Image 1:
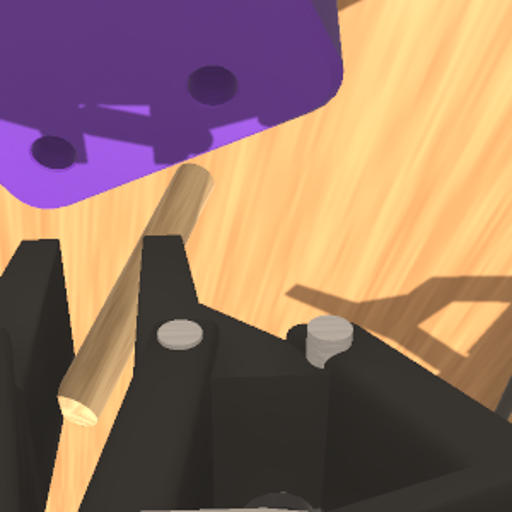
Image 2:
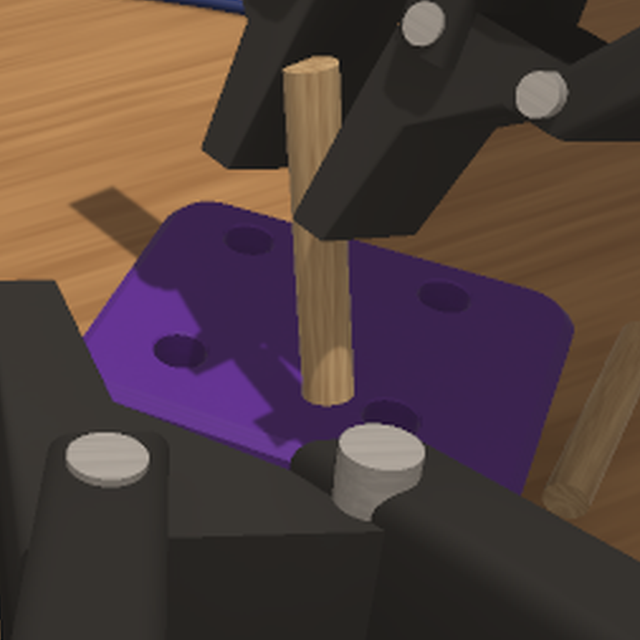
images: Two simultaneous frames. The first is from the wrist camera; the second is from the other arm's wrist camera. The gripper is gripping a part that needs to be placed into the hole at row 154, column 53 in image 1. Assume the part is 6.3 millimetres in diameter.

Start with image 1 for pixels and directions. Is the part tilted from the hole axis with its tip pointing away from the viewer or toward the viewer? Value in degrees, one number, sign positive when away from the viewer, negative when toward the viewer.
-3

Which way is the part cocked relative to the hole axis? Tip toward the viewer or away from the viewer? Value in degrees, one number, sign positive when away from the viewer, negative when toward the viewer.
-3

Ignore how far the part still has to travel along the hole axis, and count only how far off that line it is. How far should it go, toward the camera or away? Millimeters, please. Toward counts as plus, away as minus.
-7 mm

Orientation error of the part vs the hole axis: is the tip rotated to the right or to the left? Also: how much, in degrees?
18° right

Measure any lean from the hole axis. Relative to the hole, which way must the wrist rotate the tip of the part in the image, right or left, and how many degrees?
Left, 18 degrees
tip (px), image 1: x=195, y=178
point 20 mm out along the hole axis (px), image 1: x=33, y=247
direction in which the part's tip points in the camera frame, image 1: [0.35, -0.75, 0.56]
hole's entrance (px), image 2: x=180, y=349
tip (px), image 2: x=328, y=393
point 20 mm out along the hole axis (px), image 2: x=198, y=234
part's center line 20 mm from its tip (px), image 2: x=320, y=250
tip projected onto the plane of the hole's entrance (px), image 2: x=317, y=438
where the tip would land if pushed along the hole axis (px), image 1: x=197, y=143
